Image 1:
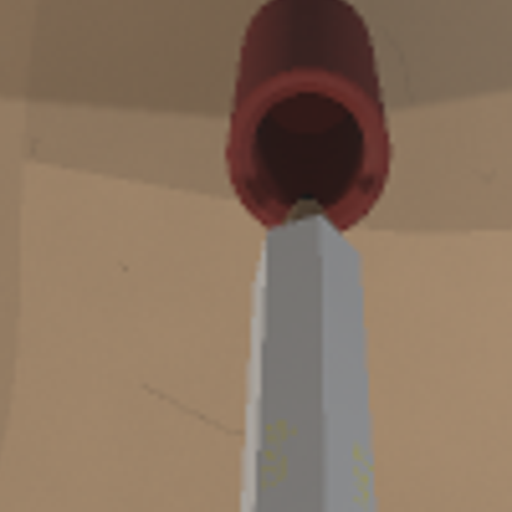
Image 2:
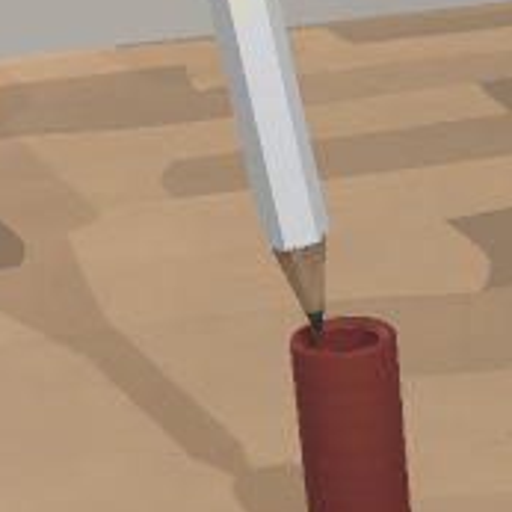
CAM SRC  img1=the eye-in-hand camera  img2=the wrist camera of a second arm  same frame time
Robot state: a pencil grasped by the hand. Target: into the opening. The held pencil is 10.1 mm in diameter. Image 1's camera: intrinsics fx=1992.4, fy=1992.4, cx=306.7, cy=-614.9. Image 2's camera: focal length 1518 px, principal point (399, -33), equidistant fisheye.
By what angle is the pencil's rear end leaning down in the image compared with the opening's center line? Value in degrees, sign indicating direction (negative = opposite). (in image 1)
8

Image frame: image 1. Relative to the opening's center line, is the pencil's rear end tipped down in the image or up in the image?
Down

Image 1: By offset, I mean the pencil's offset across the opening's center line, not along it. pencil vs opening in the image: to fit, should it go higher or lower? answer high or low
high

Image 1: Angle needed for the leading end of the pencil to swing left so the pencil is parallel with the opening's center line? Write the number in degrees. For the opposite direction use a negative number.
0

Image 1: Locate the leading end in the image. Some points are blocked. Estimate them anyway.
(307, 197)

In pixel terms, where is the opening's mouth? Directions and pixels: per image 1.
(308, 154)

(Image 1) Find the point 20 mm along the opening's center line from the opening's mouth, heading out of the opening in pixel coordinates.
(309, 209)

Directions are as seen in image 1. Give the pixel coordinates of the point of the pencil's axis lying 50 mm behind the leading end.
(307, 471)

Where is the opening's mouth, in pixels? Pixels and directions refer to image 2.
(342, 334)

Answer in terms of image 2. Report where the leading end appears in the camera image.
(319, 331)

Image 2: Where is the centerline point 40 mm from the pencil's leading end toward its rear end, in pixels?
(262, 86)

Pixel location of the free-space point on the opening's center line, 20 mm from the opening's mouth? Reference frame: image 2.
(331, 212)

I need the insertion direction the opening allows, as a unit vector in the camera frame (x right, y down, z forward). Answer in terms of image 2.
[0.07, 0.99, 0.13]

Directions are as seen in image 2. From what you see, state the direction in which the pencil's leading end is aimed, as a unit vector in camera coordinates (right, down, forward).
[0.19, 0.96, 0.19]

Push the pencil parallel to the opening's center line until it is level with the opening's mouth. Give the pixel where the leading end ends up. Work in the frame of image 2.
(320, 339)

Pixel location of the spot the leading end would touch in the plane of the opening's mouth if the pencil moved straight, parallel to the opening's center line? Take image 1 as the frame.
(307, 193)

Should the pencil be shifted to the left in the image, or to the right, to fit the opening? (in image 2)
It should be shifted to the right.

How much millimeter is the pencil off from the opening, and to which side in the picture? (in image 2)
3.5 mm to the left
